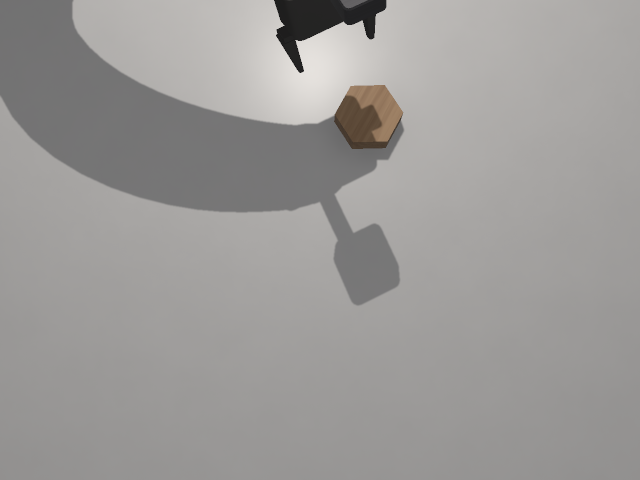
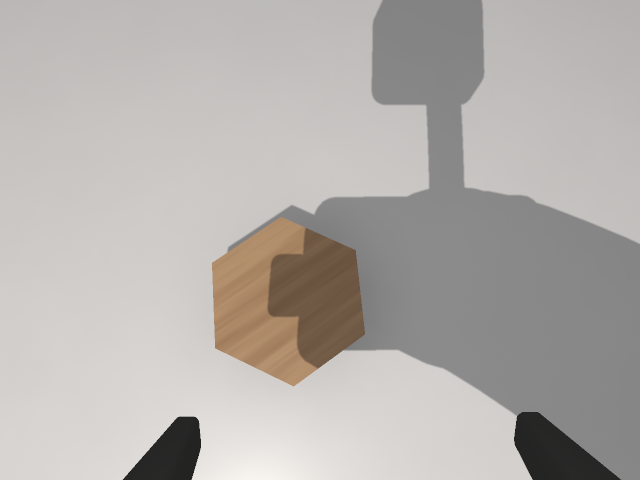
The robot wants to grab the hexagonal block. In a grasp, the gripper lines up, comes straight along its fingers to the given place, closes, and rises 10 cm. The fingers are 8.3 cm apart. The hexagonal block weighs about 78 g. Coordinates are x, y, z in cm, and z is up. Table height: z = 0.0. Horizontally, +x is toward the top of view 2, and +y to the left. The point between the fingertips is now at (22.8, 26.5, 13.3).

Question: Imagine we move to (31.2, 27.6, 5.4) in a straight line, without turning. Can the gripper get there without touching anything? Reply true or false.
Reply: true
